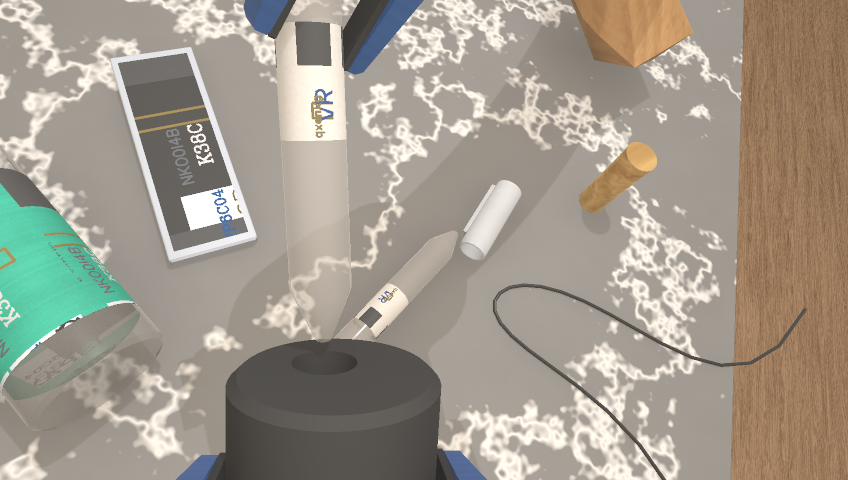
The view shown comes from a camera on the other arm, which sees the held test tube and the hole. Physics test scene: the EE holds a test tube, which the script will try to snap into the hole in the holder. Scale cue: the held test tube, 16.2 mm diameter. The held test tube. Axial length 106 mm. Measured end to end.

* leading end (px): (323, 339)
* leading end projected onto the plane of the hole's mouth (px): (323, 353)
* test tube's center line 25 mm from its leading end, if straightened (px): (325, 248)
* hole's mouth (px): (324, 362)
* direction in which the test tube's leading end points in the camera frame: [0.01, 0.98, 0.21]
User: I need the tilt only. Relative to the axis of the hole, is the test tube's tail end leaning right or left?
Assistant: left
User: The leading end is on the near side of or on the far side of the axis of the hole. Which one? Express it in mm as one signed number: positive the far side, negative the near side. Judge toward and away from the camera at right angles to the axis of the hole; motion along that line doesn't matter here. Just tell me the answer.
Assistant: 6
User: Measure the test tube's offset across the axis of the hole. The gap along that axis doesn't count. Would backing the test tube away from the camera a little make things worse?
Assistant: Yes
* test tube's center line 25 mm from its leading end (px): (319, 249)
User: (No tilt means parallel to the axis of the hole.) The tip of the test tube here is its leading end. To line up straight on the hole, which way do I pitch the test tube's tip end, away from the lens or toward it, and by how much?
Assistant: Toward the lens, 2°
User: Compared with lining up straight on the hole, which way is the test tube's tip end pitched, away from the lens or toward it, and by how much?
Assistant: Away from the lens, 2°
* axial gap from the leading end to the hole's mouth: 4 mm
